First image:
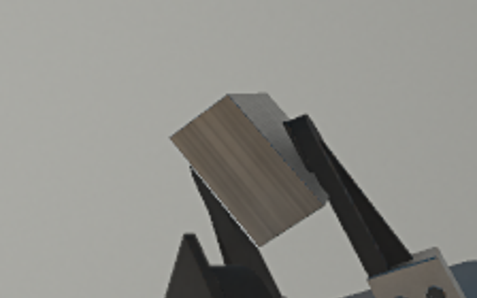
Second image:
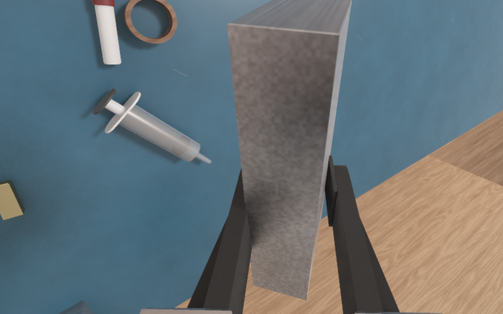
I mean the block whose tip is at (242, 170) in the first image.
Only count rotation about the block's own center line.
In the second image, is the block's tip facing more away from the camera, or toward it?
away
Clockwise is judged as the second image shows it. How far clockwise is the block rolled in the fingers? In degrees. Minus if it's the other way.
13
